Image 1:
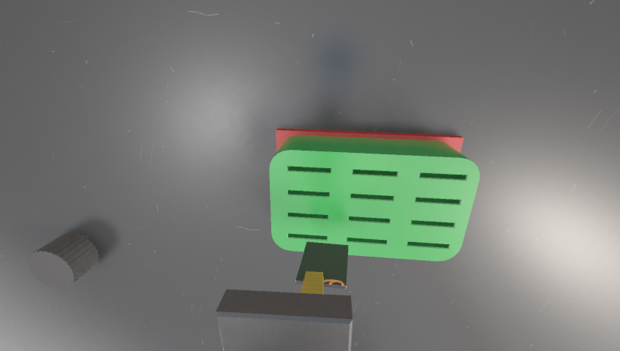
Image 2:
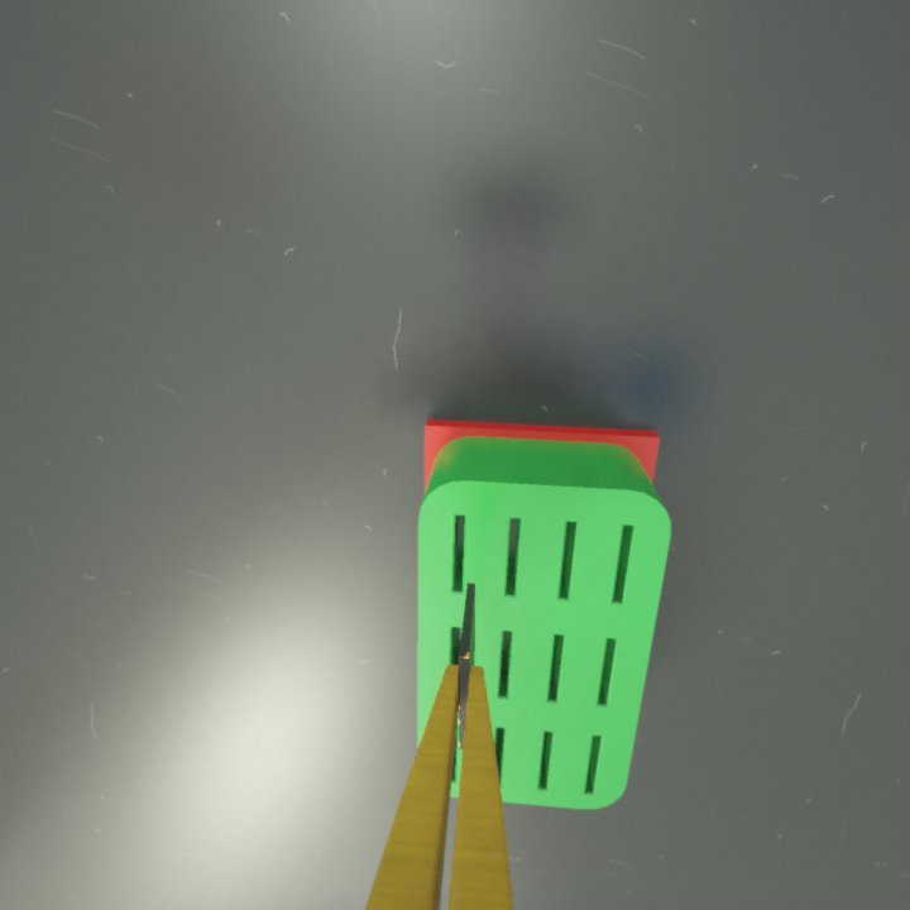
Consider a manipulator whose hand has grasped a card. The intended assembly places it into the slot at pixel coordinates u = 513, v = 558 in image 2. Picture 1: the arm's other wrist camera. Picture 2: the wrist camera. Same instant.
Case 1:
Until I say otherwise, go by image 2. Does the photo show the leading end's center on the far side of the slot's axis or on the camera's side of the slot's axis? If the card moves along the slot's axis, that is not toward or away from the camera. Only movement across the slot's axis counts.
far side

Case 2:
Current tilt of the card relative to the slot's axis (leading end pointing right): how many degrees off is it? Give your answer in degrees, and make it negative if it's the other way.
0

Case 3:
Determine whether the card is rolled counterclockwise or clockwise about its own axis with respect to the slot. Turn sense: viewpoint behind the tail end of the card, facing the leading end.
counterclockwise

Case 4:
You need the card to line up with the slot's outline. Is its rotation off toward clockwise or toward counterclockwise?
It's off toward counterclockwise.

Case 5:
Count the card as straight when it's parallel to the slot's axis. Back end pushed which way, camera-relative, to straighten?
Away from the camera.
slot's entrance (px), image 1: [307, 216]
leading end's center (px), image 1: [327, 244]
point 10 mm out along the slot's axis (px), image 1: [306, 224]
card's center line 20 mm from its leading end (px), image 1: [323, 267]
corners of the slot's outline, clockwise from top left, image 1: [287, 212], [328, 215], [327, 219], [287, 216]
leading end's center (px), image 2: [471, 623]
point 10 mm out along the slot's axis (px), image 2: [513, 578]
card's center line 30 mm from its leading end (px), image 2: [464, 698]
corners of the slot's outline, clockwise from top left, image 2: [511, 518], [520, 519], [515, 596], [505, 595]
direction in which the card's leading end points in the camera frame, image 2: [0.08, -0.29, 0.95]
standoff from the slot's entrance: 12.9 mm
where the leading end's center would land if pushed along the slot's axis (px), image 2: [473, 594]
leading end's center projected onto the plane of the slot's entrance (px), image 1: [328, 232]
